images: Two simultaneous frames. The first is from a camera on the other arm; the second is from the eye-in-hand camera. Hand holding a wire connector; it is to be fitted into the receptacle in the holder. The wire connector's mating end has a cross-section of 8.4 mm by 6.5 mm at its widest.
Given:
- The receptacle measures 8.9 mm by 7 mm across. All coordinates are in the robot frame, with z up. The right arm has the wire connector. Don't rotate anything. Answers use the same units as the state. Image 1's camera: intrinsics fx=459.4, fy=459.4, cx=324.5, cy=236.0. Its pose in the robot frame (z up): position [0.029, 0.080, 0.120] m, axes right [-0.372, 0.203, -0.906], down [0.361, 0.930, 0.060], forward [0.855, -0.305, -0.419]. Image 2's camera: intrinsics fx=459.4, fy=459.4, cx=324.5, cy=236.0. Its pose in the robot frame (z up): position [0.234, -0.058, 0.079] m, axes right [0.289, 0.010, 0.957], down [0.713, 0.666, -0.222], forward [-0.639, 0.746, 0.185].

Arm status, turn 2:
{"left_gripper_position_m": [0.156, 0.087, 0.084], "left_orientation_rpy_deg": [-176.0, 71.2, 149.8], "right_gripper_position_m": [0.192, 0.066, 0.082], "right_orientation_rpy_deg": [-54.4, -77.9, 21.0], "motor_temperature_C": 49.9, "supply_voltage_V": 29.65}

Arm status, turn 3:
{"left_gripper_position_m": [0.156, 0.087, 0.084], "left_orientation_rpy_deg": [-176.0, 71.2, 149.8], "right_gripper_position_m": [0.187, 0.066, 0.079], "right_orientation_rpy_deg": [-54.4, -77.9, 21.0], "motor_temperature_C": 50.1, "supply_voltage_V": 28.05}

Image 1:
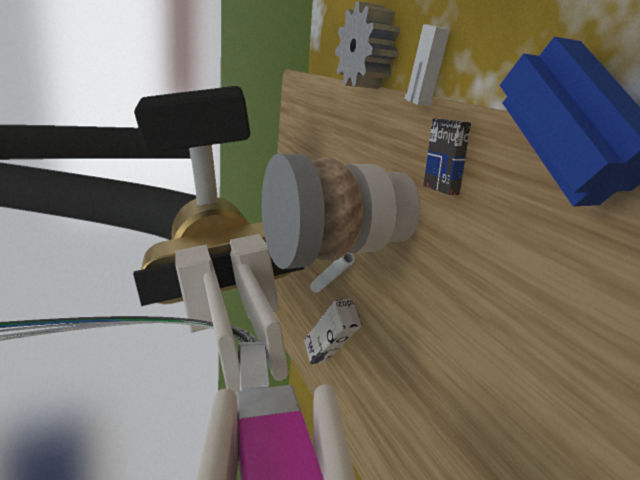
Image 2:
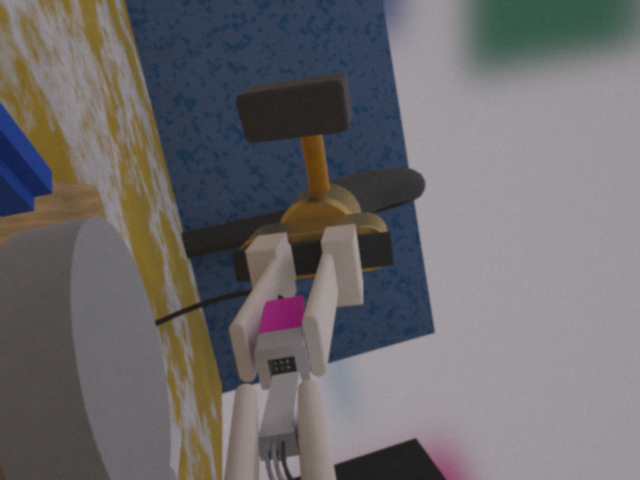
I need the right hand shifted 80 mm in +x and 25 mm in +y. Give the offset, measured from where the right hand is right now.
[0.080, 0.025, 0.000]

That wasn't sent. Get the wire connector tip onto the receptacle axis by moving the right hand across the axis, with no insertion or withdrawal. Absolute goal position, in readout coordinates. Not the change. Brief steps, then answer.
Now at [0.187, 0.066, 0.079]
Move by [-0.001, 0.000, -0.002]
x: 0.187 - 0.001 = 0.186
y: 0.066 + 0.000 = 0.066
z: 0.079 - 0.002 = 0.077
Answer: [0.186, 0.066, 0.077]
